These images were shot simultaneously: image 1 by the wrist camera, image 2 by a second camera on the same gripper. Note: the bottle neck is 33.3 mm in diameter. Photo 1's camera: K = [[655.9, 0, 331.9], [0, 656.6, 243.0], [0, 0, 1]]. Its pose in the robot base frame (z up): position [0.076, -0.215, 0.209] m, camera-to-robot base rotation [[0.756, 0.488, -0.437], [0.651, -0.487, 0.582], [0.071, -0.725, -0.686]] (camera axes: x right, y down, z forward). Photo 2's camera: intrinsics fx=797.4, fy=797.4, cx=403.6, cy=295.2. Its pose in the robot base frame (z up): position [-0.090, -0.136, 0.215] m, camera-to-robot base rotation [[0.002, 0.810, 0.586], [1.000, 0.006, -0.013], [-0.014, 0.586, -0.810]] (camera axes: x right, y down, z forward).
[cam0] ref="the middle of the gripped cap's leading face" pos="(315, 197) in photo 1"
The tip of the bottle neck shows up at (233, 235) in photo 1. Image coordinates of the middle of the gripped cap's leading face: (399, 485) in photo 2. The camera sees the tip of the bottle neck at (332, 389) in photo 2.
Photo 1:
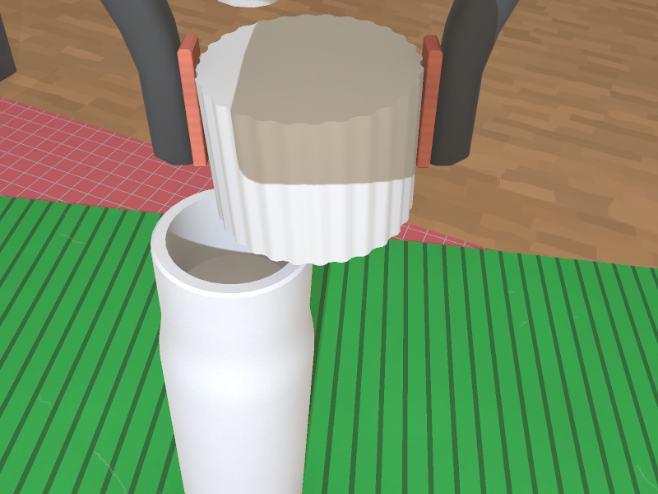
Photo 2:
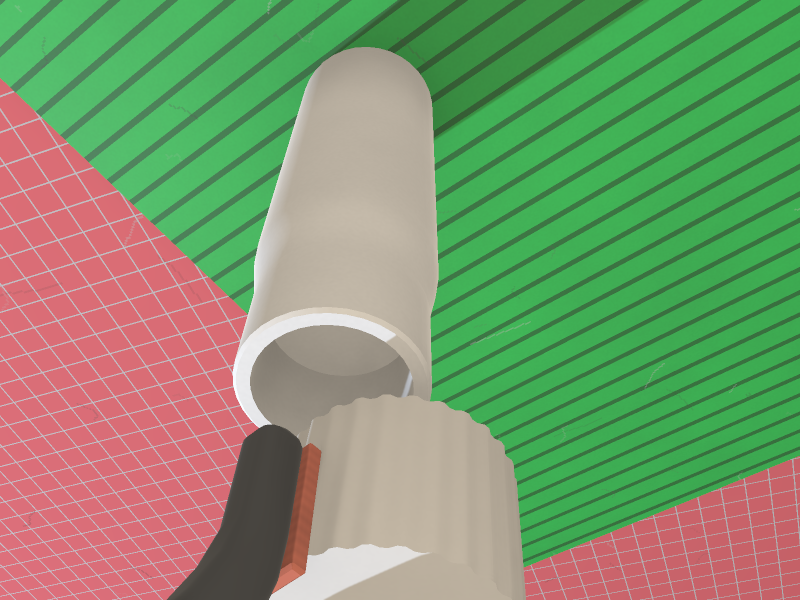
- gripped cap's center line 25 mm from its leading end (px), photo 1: (310, 83)
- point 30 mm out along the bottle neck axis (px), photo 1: (227, 109)
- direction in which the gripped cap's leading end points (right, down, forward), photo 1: [0.02, 0.73, 0.68]
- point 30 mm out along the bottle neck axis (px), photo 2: (312, 539)
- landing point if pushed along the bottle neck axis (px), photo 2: (400, 439)
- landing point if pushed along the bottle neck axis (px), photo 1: (312, 236)

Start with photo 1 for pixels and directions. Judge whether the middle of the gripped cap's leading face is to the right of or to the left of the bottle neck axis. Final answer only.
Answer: right

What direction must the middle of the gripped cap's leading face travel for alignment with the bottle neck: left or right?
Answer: left

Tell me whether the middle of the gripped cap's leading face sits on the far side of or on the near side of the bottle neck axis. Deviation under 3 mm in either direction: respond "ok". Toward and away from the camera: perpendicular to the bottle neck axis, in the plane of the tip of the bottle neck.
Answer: ok

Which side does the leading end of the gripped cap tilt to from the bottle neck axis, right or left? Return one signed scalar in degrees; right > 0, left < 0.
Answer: 5

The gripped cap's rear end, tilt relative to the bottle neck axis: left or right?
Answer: left

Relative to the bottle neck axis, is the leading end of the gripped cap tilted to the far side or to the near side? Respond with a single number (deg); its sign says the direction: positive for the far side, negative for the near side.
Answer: -1
